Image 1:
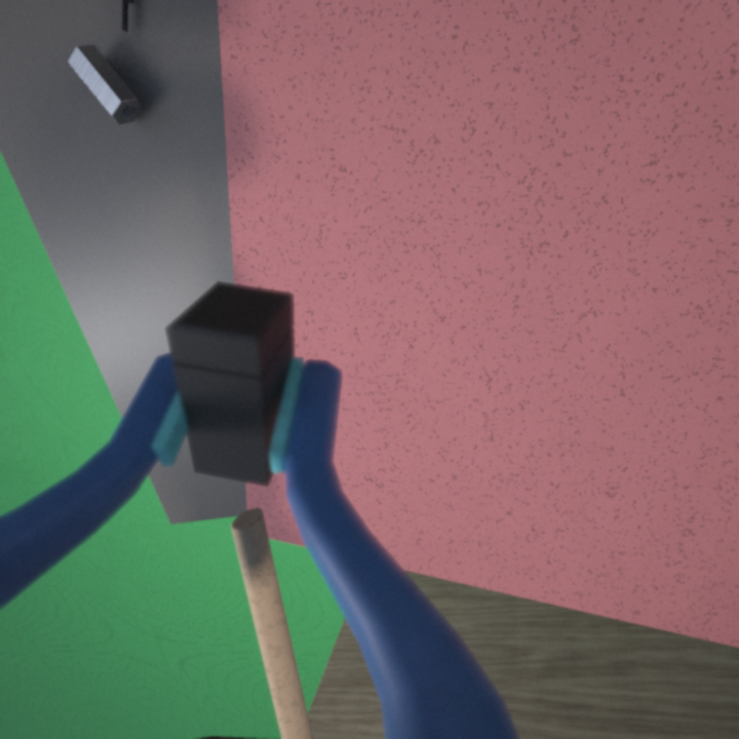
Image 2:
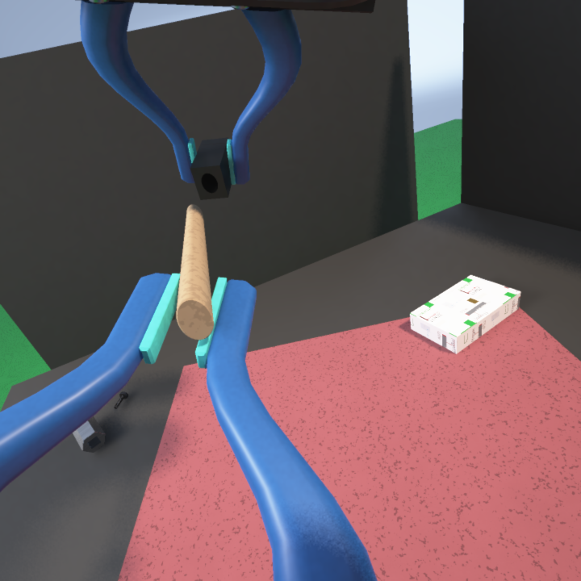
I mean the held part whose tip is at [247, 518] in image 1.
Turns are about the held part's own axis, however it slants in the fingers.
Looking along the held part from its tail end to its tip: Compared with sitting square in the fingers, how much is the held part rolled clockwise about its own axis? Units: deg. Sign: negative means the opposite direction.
-20

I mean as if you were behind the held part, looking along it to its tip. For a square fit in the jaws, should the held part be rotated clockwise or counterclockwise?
Clockwise
